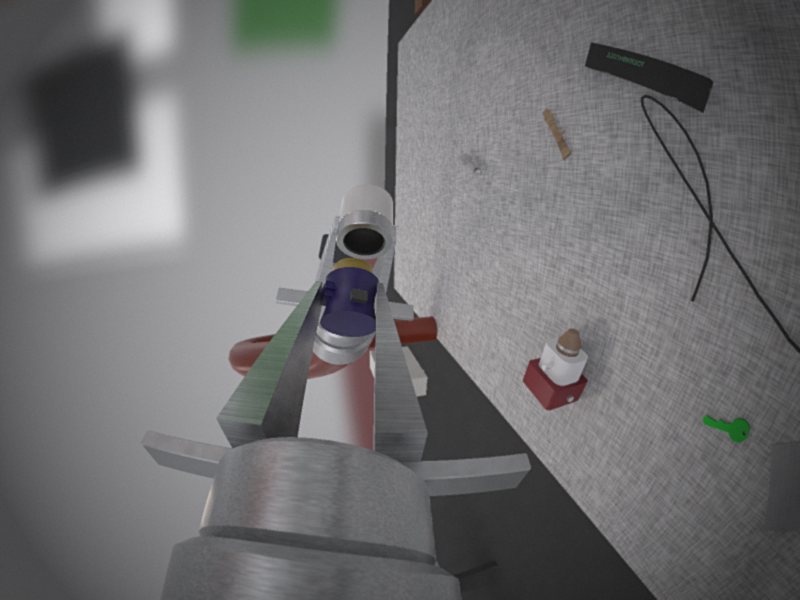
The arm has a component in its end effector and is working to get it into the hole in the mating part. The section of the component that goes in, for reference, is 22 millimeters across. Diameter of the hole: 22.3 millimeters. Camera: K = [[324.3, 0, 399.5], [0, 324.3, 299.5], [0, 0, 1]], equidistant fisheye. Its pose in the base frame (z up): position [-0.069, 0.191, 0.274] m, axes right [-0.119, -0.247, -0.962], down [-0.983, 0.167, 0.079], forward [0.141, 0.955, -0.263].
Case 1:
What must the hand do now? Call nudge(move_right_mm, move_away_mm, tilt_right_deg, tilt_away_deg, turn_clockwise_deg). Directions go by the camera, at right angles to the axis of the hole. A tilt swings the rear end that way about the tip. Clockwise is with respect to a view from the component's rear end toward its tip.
nudge(4.7, -3.0, 0, 0, 0)
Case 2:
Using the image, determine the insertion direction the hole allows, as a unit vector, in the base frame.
[0.92, 0.34, -0.20]
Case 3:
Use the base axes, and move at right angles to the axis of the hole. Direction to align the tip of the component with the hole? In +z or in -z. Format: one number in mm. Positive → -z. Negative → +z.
4.5
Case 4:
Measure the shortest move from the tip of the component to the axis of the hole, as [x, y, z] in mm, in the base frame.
[0.3, -3.2, -4.5]
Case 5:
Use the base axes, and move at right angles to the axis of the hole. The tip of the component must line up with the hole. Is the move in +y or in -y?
-y
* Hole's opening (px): (364, 242)
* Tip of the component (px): (353, 269)
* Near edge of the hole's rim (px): (365, 229)
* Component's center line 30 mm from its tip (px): (349, 319)
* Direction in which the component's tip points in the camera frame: [-0.01, -0.86, 0.51]
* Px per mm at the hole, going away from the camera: 1.1
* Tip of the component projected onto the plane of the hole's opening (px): (355, 245)
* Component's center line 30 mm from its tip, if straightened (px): (349, 319)
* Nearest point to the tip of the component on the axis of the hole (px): (362, 267)
